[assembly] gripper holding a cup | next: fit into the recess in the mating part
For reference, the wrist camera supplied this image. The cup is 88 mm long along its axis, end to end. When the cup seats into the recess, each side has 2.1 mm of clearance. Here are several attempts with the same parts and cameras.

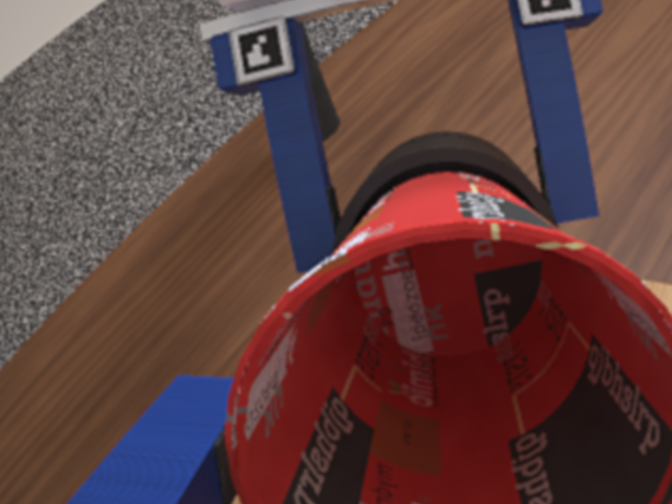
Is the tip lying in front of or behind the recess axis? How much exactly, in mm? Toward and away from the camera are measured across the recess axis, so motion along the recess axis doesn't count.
behind, 0.1 mm

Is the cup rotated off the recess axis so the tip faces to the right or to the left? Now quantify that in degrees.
left, 1 degree

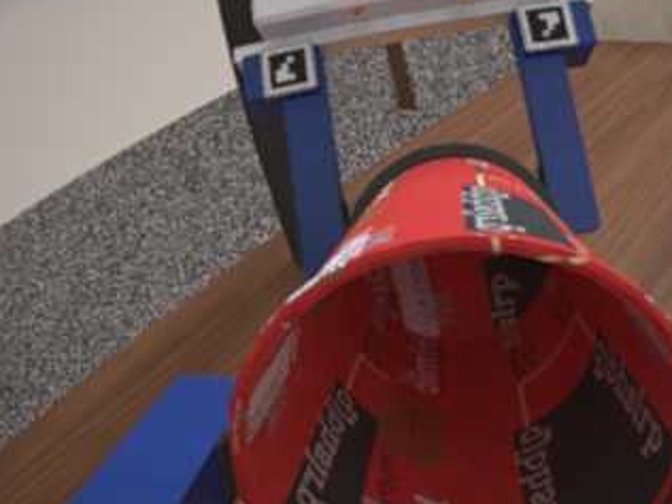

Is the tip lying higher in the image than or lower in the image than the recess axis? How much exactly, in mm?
higher, 0.1 mm

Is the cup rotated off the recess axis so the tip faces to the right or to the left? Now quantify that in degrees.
0 degrees

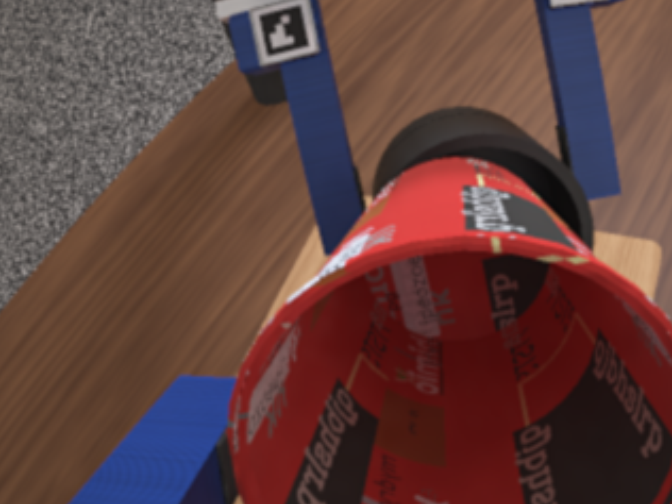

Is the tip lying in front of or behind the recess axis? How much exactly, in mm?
in front, 3.7 mm

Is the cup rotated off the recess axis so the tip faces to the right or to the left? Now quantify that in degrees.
right, 5 degrees
